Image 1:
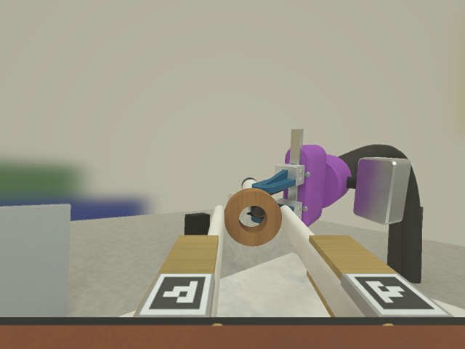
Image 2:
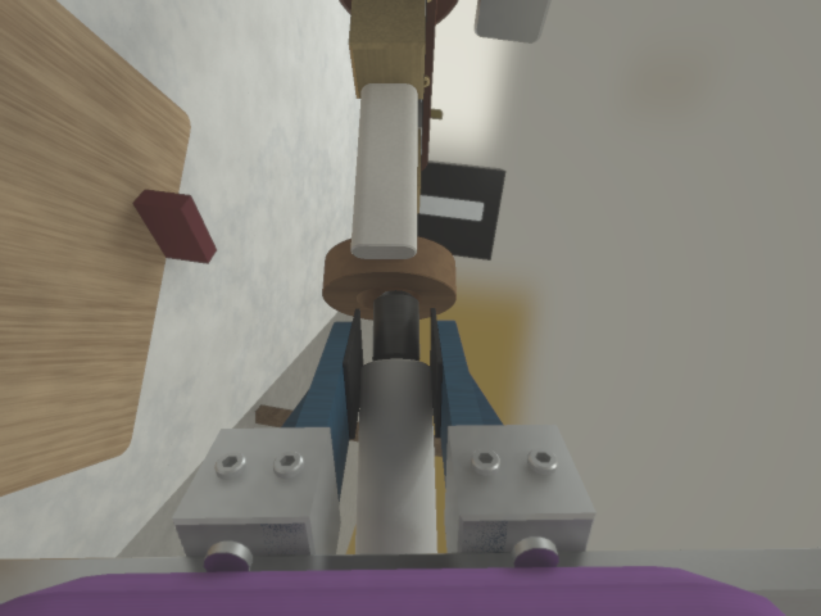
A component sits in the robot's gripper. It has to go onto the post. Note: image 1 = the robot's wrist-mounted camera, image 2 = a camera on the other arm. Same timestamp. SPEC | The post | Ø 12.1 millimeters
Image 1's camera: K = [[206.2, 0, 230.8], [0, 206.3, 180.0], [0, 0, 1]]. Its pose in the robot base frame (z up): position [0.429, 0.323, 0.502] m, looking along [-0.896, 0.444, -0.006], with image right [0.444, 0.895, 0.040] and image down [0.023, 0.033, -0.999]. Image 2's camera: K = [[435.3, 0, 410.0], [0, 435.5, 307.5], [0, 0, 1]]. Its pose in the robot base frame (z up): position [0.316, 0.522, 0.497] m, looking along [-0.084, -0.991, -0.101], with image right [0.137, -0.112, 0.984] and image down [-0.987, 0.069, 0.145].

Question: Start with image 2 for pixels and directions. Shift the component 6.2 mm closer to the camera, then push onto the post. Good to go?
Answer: Yes. It's already straight, so go ahead.
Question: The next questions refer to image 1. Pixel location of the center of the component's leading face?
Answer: (251, 214)
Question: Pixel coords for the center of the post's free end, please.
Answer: (259, 210)
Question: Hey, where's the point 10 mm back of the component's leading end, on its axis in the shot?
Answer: (253, 219)
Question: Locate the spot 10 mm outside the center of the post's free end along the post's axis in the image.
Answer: (262, 215)
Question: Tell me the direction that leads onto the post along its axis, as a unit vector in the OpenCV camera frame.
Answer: [0.00, -0.19, 0.98]
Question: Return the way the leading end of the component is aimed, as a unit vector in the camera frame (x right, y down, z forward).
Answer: [-0.02, -0.17, 0.98]
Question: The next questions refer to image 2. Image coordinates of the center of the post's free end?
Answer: (396, 296)
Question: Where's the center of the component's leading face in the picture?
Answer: (389, 300)
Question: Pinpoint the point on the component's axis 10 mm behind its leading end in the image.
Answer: (390, 268)
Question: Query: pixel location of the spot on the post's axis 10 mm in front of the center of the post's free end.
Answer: (396, 263)
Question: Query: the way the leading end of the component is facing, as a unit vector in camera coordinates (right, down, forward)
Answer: [-0.01, 0.93, -0.36]
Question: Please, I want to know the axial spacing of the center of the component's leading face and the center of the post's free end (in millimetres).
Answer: 1.5
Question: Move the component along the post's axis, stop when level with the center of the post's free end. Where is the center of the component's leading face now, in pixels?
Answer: (389, 305)
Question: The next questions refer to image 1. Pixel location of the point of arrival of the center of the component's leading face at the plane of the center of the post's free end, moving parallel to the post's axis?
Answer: (251, 213)
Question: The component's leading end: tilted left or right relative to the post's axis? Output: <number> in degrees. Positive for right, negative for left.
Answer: -1
